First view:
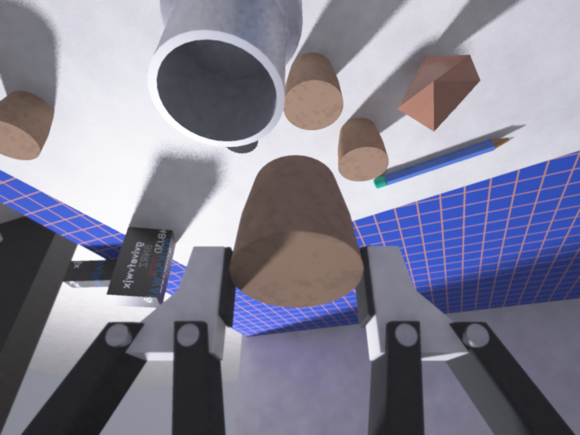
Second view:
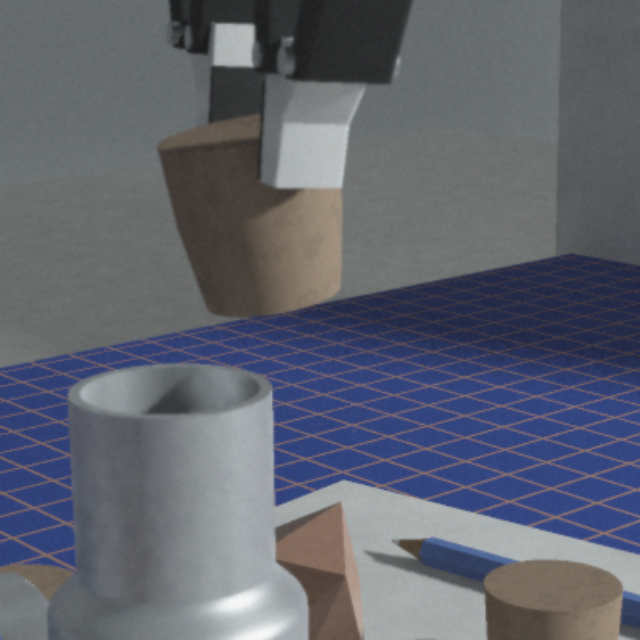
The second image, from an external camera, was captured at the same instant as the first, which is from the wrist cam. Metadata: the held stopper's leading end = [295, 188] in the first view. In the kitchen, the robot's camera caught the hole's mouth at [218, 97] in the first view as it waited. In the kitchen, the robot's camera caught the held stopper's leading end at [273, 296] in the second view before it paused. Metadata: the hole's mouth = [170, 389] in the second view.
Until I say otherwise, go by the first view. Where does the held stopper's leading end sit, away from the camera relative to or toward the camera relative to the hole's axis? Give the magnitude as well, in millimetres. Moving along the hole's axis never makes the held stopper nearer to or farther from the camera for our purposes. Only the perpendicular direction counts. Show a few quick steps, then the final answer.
The first view: leading end at [295, 188], hole at [218, 97]
The second view: leading end at [273, 296], hole at [170, 389]
Let g be the gap along the axis, d the offset away from the first view's camera, and s the offset to the right in the first view
s ≈ 23.9 mm
In the first view it looks 20.2 mm out along the axis: 0.61 g + 0.77 d - 0.16 s = 20.2
In the second view it looks 16.9 mm out along the axis: 0.96 g + 0.03 d + 0.26 s = 16.9
Solving: g = 10.4 mm, d = 22.9 mm
Final answer: 22.9 mm away
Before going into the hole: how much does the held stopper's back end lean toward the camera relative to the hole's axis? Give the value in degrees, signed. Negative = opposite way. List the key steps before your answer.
Leading end at [295, 188]
30 mm back along its center line: [296, 268]
If it were straight, that would be at [296, 277]
The difference has a component of 8.0 px toward the camera
At about 1.75 px/mm, that's 8.0 / 1.75 = 4.6 mm
Its back end leans asin(4.6 / 30) = 9° that way, so its leading end points away from the camera
Final answer: 9
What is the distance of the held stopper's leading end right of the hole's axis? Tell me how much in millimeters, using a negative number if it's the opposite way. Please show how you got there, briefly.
Leading end at [295, 188], hole at [218, 97]
Gap along the axis ≈ 10.4 mm
Pushed straight in, it lands at [294, 163]
Its miss has a component of 80.5 px right
Scale that way ≈ 3.37 px/mm
Offset = 80.5 / 3.37 = 23.9 mm
Final answer: 23.9
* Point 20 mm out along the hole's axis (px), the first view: [207, 151]
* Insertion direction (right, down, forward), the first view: [0.00, -0.82, 0.57]
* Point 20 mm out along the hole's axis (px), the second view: [166, 277]
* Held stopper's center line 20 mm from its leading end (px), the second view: [256, 193]
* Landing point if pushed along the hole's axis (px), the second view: [274, 349]
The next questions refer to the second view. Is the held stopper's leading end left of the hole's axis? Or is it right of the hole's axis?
Right
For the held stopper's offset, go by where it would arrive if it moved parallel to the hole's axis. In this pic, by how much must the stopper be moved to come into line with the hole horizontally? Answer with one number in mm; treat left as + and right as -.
+19.2 mm
